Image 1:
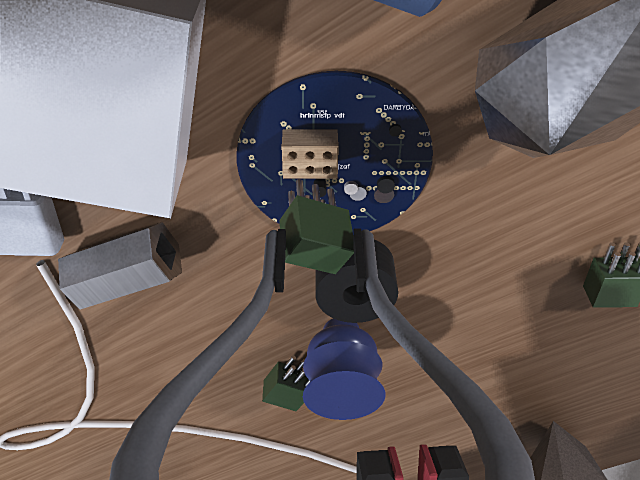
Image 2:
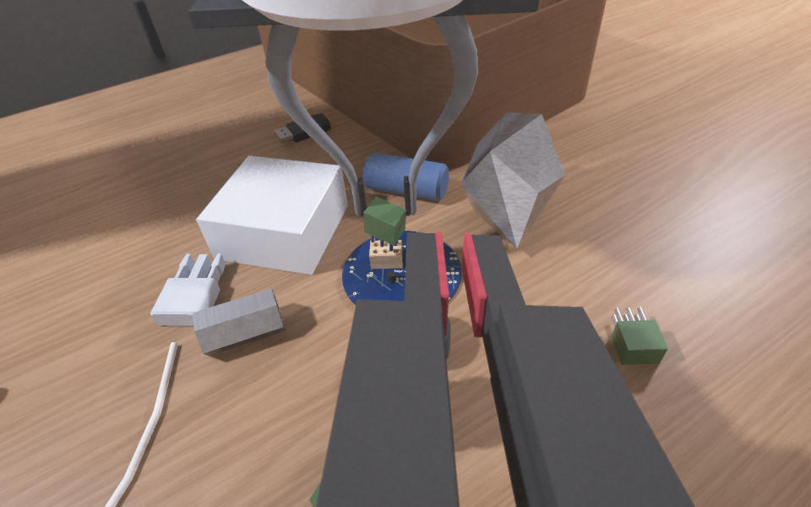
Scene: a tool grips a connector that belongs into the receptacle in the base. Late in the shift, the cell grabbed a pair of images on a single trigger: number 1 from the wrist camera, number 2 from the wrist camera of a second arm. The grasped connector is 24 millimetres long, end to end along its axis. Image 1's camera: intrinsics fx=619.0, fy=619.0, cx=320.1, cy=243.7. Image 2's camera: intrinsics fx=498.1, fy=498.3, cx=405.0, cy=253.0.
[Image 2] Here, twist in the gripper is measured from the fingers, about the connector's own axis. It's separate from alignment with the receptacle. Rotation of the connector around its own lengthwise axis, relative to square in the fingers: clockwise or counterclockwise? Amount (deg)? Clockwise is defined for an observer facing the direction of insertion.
Clockwise, 28°

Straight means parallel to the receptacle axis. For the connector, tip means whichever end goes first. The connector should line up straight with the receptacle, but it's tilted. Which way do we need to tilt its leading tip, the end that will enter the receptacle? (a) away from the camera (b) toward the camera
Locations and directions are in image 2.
b

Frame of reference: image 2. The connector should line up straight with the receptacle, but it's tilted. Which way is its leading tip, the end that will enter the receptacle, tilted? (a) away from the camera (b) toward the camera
a

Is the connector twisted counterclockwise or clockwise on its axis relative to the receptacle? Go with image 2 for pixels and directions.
Clockwise

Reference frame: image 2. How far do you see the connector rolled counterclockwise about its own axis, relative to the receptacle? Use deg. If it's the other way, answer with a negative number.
-27

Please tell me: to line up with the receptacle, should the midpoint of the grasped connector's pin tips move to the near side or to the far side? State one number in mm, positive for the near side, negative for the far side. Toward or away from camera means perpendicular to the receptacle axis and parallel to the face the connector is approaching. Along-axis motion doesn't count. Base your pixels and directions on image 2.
-4.4

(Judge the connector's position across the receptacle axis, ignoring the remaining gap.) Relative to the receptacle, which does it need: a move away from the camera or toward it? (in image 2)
away

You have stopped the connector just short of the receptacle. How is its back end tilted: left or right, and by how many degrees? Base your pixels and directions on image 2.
Right, 4°

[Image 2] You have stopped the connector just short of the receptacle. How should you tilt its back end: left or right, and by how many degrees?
Left, 4°
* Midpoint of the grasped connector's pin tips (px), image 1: (310, 191)
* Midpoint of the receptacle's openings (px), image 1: (310, 163)
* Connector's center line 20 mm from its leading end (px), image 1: (318, 246)
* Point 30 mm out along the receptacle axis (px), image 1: (309, 228)
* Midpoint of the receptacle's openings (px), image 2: (385, 247)
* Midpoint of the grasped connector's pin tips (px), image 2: (384, 241)
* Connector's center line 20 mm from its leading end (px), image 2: (385, 216)
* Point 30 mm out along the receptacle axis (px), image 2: (380, 201)
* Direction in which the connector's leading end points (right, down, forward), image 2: [-0.04, 0.57, 0.82]
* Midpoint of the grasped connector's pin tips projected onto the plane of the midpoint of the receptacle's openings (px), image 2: (385, 253)
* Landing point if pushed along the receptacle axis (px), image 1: (311, 175)
